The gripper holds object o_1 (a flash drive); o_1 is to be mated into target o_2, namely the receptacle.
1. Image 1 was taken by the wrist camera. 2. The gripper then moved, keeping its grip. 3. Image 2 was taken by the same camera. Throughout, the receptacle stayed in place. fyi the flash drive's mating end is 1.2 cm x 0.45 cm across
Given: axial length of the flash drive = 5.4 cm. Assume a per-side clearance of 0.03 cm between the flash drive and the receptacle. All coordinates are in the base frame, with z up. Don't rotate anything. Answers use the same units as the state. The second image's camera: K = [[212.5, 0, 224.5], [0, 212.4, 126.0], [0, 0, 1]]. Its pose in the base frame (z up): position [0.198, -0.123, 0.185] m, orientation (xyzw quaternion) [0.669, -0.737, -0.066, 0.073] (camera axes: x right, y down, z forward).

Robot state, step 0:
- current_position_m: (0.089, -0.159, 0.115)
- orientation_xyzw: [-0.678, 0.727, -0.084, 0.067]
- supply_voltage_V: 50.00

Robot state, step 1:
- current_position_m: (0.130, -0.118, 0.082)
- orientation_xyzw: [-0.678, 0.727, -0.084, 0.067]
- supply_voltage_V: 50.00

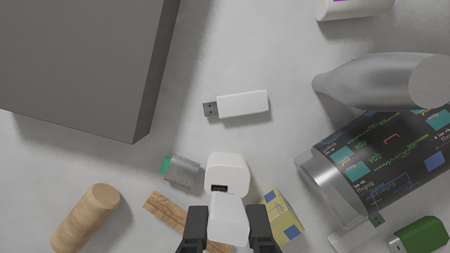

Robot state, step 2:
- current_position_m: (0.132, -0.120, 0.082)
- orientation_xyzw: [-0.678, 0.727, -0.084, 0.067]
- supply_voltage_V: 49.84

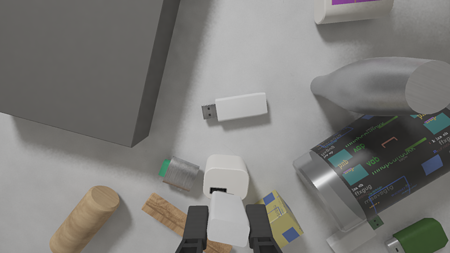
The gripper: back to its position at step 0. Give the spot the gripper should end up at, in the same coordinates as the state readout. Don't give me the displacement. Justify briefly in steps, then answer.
Now at (0.132, -0.120, 0.082)
Move by (-0.043, -0.039, 0.033)
x: 0.132 - 0.043 = 0.089
y: -0.120 - 0.039 = -0.159
z: 0.082 + 0.033 = 0.115
Final answer: (0.089, -0.159, 0.115)
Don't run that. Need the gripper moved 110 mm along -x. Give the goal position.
(0.022, -0.120, 0.082)
